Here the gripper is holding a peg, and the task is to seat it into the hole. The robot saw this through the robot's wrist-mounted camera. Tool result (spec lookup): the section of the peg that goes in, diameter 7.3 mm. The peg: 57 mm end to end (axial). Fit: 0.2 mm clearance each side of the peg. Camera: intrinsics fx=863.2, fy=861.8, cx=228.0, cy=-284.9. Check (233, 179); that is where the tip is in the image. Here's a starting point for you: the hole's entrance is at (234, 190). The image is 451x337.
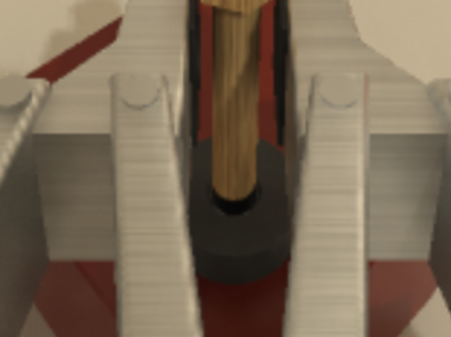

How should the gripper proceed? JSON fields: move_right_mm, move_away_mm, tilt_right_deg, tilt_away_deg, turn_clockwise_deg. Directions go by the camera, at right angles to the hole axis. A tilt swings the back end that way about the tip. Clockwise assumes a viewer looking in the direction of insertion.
{"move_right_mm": 0.1, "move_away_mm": 0.0, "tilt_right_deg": 0, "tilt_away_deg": 0, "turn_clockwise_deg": 0}
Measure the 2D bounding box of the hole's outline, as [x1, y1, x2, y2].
[211, 169, 257, 212]
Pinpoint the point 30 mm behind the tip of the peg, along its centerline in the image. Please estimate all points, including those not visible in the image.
(236, 46)
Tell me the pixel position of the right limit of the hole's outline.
(257, 190)
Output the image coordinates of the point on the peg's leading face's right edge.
(255, 179)
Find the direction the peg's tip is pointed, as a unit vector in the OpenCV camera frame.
[-0.01, 0.90, 0.43]
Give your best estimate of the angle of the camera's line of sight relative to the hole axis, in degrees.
35.7 deg
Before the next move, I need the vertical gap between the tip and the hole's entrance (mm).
3 mm
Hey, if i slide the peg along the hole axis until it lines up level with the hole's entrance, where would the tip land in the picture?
(233, 190)
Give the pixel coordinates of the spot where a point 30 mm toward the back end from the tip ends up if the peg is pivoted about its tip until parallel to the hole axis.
(234, 46)
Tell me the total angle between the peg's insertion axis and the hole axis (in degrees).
0.4 deg
